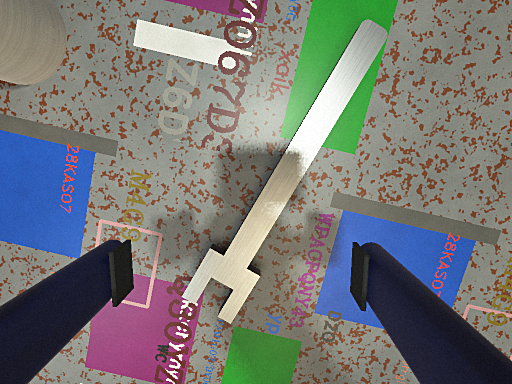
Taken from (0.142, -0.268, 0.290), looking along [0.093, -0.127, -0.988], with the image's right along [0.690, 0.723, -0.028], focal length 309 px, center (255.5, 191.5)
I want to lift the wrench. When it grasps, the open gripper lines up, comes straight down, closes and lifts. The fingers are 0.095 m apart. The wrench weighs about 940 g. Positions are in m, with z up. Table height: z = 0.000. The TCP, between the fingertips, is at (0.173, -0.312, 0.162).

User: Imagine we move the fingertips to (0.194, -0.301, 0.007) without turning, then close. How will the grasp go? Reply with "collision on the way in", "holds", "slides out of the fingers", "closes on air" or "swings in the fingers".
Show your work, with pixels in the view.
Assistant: Open fingertips: (226, 208) and (328, 208)
Their height above the table: 0.007 m
Way in: clear.
The fingers overlap it by 0.008 m from their tips.
Width at the pads: 0.039 m
Once gripped, the pads press on it about 25° from head-on.
Weight: about 940 g
Center of mass: (277, 190), 0.019 m horizontally from the middle of where it's gripped
That's more twist than the pads can resist.
Answer: swings in the fingers

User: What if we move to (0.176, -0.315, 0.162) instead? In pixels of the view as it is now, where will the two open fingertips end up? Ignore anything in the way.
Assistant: (133, 274) and (350, 277)

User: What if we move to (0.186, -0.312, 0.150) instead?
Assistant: (163, 273) and (362, 276)

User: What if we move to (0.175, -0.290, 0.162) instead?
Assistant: (170, 233) and (393, 236)
